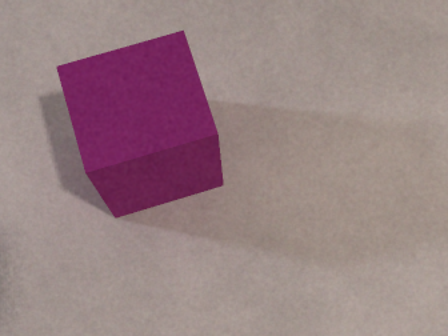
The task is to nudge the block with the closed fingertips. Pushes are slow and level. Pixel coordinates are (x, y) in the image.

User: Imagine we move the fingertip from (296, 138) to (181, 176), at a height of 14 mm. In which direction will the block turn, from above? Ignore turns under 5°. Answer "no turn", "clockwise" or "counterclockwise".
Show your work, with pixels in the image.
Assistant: In the image, it goes mostly left.
The center of mass is at (147, 131). Projected to the push's height, it's at (151, 142).
The push's line passes below the center of mass.
Pushing left, below the center of mass, turns it clockwise.
Answer: clockwise
